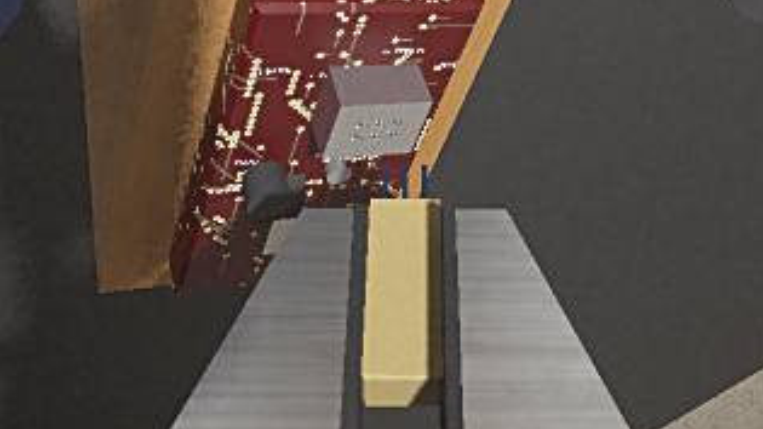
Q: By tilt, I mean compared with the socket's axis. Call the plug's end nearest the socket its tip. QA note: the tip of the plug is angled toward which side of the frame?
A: Right
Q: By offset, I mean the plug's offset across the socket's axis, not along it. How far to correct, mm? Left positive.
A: 2 mm
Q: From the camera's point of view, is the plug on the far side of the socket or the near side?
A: The near side
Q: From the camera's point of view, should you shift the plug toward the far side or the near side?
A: The far side
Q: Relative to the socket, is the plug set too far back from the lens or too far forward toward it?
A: Too far forward toward the lens, 3 mm.
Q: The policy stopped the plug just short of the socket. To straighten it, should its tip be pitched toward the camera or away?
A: Its tip should be pitched toward the camera.
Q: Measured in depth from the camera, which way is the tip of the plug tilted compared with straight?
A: Away from the camera
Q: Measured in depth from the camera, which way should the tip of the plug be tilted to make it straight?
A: Toward the camera
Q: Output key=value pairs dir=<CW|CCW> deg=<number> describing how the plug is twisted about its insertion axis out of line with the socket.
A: dir=CCW deg=16.0
